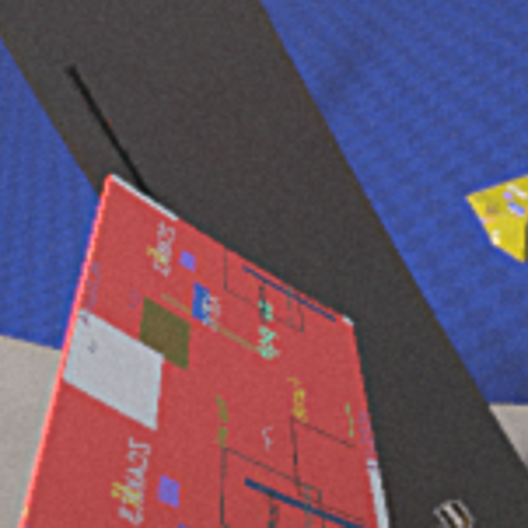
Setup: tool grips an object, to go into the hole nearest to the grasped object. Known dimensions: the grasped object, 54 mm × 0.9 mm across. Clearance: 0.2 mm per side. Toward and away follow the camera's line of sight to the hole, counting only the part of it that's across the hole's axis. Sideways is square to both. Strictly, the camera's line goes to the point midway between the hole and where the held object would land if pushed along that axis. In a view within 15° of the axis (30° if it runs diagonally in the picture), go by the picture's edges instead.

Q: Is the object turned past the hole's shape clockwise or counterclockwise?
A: counterclockwise
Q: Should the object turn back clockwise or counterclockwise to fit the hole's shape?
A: clockwise
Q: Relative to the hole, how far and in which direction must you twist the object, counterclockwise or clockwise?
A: Twist it 25° clockwise.
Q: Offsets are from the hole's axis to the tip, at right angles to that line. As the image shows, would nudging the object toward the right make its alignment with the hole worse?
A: Yes
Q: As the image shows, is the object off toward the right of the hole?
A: Yes
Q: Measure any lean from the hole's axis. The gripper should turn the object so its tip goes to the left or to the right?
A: So the tip goes to the left.
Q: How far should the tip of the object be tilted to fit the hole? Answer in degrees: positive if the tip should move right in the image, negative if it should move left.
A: -17°
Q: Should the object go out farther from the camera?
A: No
